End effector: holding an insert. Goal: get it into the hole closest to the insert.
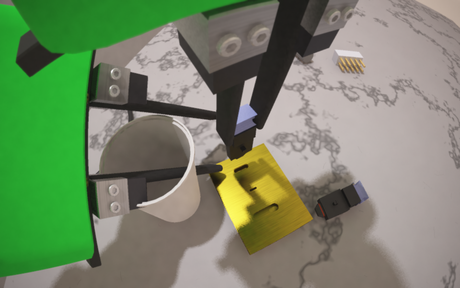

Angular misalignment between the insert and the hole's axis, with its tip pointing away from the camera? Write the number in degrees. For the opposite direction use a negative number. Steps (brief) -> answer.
If it were straight, the insert would be seen about 30° from end-on
It's seen about 31° from end-on
Its upper end leans 31 - 30 = 1° away from the camera, so its tip points toward the camera
=> -1
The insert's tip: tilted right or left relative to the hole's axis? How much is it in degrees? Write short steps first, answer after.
Tip at (239, 156)
30 mm back along its center line: (239, 132)
If it were straight, that would be at (239, 133)
The difference has a component of 0.5 px right
At about 1.57 px/mm, that's 0.5 / 1.57 = 0.3 mm
Its upper end leans asin(0.3 / 30) = 1° that way, so its tip points left
=> Left, 1 degree
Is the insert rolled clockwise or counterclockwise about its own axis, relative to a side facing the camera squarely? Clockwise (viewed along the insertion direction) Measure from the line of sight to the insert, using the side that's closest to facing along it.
Counterclockwise
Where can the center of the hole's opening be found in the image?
(241, 168)
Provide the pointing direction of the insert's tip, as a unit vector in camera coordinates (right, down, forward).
[0.03, 0.56, 0.83]
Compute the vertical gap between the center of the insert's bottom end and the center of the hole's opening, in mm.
15.5 mm
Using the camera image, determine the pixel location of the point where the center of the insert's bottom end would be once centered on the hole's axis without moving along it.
(241, 158)
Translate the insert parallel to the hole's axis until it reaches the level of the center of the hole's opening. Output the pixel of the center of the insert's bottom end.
(239, 166)
